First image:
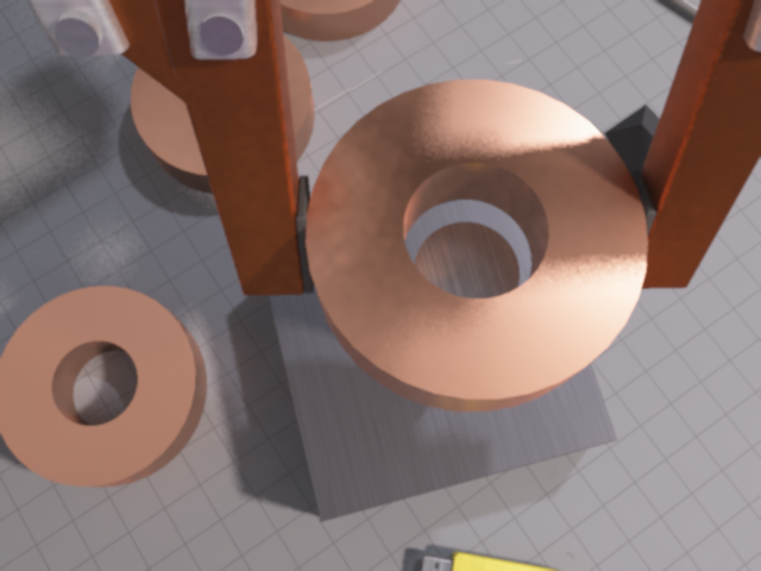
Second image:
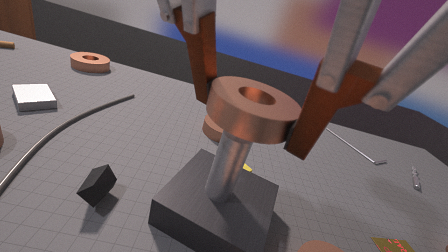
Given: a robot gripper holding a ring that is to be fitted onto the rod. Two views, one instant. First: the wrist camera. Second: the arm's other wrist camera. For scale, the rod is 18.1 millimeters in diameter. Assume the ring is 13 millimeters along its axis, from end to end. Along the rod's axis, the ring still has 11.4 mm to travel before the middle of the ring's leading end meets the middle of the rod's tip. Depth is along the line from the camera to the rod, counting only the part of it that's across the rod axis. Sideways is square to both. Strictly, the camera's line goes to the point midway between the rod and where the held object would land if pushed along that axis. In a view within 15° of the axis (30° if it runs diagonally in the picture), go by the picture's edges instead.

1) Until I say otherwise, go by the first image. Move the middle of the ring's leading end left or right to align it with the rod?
Right
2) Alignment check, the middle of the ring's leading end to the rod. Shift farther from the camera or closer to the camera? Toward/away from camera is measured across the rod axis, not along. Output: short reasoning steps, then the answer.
The first image: bottom at [466, 259], rod at [466, 271]
The second image: bottom at [248, 117], rod at [239, 134]
Let g be the gap along the axis, d the offset away from the first image's camera, and s the offset to the right in the first image
s ≈ -0.8 mm
In the first image it looks 1.7 mm out along the axis: 0.31 g + 0.95 d + 0.01 s = 1.7
In the second image it looks 10.3 mm out along the axis: 0.88 g - 0.34 d + 0.35 s = 10.3
Solving: g = 11.3 mm, d = -1.9 mm
Answer: Farther
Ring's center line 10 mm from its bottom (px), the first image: [473, 237]
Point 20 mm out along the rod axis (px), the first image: [483, 232]
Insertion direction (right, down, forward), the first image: [-0.01, 0.27, 0.96]
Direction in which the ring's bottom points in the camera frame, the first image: [0.01, 0.29, 0.96]
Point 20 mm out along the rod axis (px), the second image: [250, 102]
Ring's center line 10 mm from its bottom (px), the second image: [255, 100]
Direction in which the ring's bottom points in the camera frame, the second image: [-0.26, 0.83, 0.49]
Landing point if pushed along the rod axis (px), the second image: [242, 134]
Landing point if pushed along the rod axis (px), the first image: [458, 279]
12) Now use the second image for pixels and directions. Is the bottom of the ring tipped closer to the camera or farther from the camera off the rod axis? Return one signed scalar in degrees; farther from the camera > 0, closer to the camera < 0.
2
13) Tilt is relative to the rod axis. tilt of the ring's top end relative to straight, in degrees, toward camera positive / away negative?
+2°
